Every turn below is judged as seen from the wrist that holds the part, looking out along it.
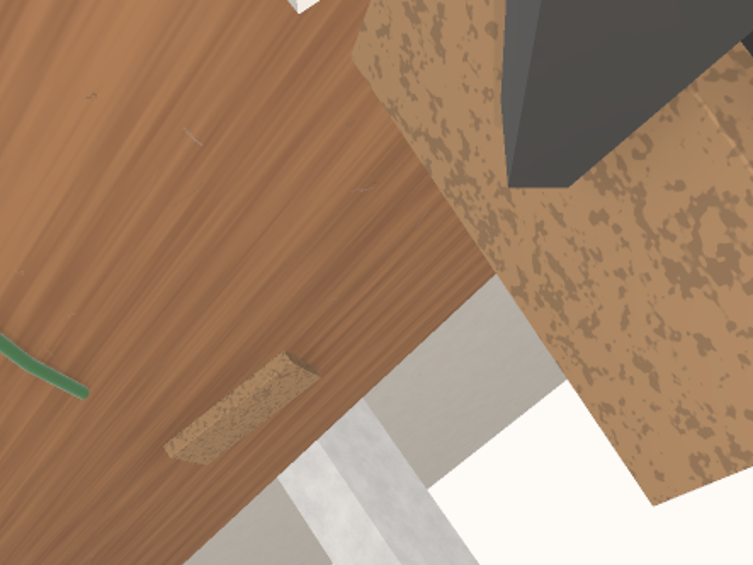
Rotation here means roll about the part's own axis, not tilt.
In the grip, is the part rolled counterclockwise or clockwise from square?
counterclockwise
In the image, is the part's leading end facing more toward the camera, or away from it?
away
